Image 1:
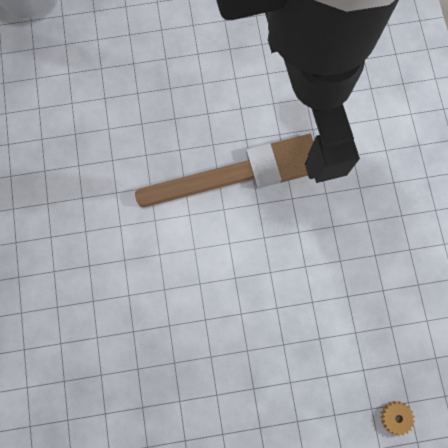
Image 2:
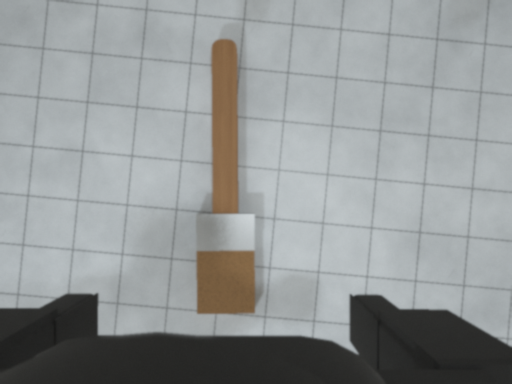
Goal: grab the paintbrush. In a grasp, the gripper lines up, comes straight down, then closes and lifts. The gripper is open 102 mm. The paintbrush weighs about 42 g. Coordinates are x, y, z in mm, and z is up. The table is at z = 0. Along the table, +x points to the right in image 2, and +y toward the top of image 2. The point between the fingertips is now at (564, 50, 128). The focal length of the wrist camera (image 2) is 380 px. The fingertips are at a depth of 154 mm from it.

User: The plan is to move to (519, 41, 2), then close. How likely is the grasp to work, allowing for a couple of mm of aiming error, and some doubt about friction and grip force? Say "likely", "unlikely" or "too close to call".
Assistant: unlikely

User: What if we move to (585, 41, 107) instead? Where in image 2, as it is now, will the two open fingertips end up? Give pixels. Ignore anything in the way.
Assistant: (161, 323) and (382, 323)

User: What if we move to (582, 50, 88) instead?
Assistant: (164, 291) and (363, 292)

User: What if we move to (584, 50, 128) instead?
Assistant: (147, 316) and (397, 316)

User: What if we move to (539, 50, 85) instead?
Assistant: (81, 290) and (278, 290)

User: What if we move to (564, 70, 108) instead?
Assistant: (116, 260) and (337, 261)

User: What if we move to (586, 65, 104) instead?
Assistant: (165, 267) and (381, 268)

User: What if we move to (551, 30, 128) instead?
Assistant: (65, 368) and (317, 368)
